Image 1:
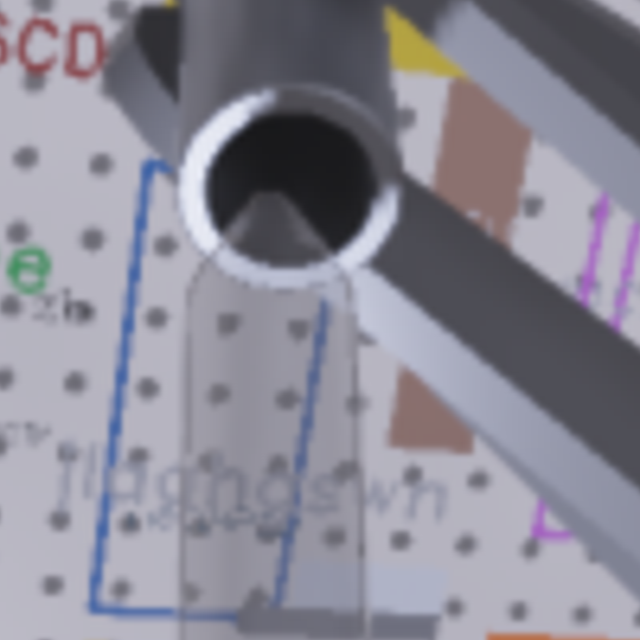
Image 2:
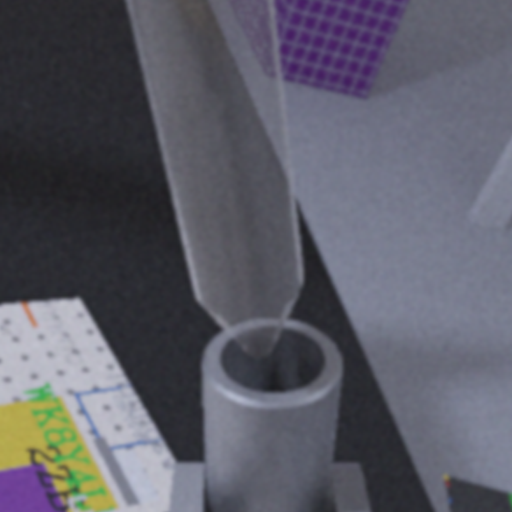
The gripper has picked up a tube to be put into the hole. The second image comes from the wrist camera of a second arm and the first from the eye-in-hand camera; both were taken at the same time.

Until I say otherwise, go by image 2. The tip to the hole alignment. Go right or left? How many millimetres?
Right, 1.4 mm
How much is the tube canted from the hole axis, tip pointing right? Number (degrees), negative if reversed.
8
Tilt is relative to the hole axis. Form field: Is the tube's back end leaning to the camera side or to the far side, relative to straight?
The back end leans 7° to the camera side.
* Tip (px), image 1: (269, 207)
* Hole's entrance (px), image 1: (289, 192)
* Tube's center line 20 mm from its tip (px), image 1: (271, 414)
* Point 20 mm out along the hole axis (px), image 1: (294, 350)
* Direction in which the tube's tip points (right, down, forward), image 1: [0.01, -0.77, 0.64]
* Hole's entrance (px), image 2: (272, 358)
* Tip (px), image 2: (260, 348)
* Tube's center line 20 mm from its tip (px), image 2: (234, 199)
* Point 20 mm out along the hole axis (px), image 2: (278, 194)
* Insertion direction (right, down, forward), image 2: [0.00, 0.74, 0.67]
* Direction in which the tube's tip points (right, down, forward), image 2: [0.14, 0.65, 0.75]
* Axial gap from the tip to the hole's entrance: 0.8 mm
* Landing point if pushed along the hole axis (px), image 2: (259, 354)
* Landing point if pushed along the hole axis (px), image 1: (269, 201)
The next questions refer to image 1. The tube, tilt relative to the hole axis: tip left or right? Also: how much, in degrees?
0 deg
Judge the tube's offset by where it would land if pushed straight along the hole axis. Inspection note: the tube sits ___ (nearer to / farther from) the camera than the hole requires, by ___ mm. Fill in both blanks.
Farther from, 0.6 mm
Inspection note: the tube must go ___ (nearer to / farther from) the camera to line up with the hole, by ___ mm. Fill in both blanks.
Nearer to, 0.6 mm
